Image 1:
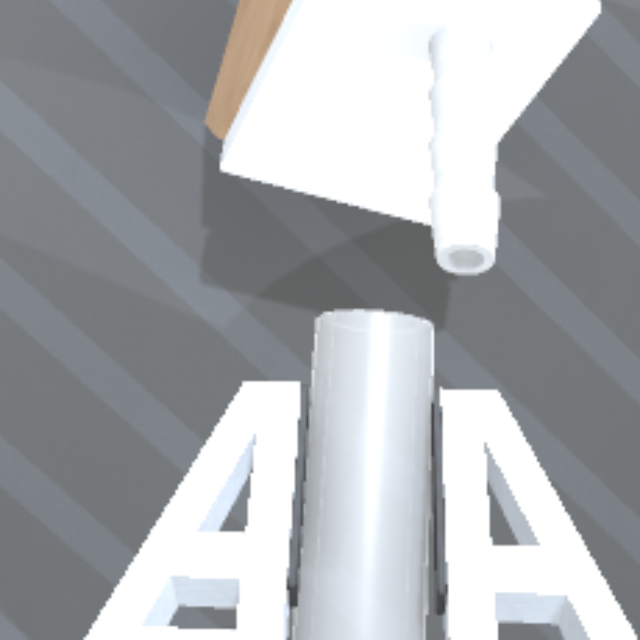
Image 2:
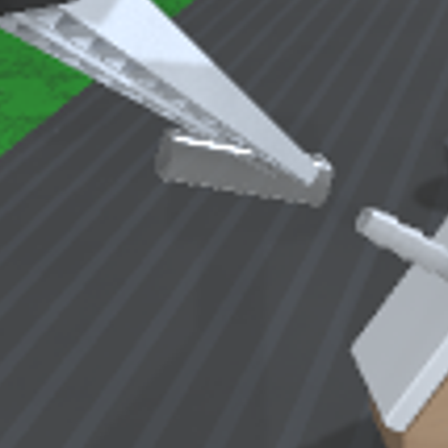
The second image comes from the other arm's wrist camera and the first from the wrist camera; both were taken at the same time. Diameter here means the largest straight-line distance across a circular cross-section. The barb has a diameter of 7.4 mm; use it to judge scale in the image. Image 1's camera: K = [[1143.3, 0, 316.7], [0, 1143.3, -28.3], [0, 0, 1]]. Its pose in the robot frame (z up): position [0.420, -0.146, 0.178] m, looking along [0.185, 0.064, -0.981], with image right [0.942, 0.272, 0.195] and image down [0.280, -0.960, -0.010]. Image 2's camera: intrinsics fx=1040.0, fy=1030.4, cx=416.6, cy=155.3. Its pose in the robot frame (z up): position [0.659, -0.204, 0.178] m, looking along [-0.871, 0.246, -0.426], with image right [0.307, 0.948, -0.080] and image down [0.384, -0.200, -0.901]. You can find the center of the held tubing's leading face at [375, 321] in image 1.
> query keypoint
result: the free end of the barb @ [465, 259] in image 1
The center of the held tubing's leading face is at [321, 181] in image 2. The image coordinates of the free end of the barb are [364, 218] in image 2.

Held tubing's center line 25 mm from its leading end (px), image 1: [358, 635]
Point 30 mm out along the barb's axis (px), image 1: [473, 586]
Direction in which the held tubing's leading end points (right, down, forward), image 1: [0.08, -0.88, 0.46]
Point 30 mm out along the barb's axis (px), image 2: [250, 156]
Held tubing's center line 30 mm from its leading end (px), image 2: [191, 158]
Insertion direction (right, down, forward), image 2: [0.76, 0.46, 0.47]
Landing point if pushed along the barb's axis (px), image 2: [354, 199]
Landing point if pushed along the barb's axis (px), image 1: [378, 234]

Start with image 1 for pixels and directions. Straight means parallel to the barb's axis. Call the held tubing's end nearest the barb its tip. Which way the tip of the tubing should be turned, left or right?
It should be turned to the left.

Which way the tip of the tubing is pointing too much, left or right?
It points too much to the right.

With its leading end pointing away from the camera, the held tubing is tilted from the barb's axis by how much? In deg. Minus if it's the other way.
-17

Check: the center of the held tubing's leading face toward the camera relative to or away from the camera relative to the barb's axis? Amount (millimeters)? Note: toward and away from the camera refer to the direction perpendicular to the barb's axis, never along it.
Toward, 4.1 mm

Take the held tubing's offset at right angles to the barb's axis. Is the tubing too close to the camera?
Yes.

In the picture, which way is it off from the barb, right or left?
left

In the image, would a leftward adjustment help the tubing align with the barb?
No
